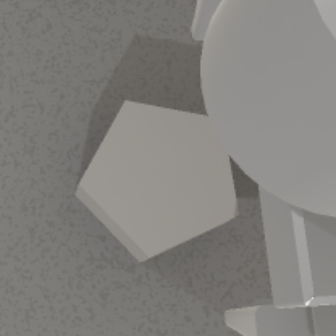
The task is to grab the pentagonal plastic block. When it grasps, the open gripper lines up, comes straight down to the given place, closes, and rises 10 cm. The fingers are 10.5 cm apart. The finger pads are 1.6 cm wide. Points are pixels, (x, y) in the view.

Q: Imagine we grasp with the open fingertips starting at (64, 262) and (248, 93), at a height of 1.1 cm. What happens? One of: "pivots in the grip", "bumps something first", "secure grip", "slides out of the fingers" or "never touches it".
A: secure grip
